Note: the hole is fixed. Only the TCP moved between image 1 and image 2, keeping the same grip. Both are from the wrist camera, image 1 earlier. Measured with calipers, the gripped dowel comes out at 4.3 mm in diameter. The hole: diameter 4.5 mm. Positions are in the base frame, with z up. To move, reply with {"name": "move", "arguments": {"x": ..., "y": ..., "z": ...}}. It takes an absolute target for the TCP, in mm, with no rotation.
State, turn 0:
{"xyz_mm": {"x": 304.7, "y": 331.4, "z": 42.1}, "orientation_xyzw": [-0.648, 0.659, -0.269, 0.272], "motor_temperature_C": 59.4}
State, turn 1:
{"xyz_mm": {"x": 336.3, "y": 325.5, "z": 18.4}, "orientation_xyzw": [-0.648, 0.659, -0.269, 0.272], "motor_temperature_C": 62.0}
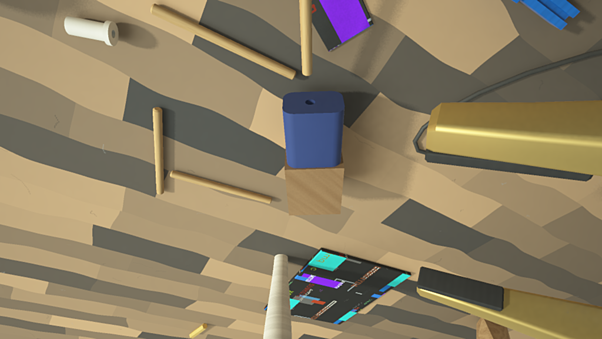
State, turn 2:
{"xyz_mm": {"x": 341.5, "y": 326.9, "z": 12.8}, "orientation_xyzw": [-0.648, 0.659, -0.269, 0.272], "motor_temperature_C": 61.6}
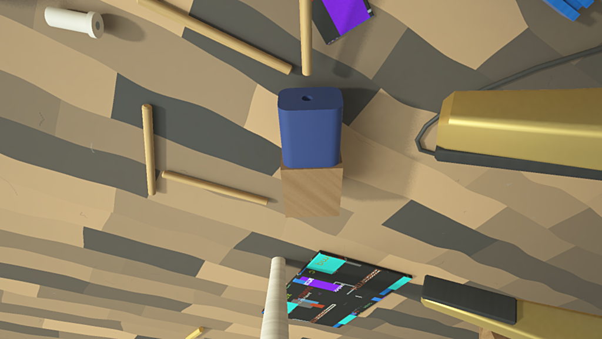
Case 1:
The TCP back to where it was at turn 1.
{"name": "move", "arguments": {"x": 336.3, "y": 325.5, "z": 18.4}}
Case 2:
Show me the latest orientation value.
[-0.648, 0.659, -0.269, 0.272]
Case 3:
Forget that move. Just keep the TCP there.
{"name": "move", "arguments": {"x": 341.5, "y": 326.9, "z": 12.8}}
